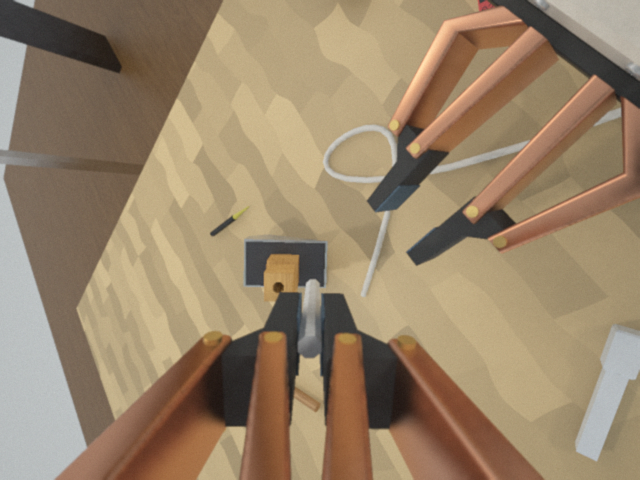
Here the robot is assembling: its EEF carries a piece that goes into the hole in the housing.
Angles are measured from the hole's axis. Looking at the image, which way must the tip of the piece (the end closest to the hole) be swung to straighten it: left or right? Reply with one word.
left
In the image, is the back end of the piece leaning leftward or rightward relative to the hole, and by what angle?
Leftward, 2°
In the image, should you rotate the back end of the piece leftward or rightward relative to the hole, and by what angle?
Rightward, 2°
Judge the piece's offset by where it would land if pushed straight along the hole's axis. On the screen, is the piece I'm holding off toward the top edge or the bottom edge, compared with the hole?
top
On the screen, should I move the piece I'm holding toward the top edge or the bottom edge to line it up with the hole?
bottom
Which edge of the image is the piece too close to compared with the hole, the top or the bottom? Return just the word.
top
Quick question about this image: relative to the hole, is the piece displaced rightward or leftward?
It's displaced rightward.
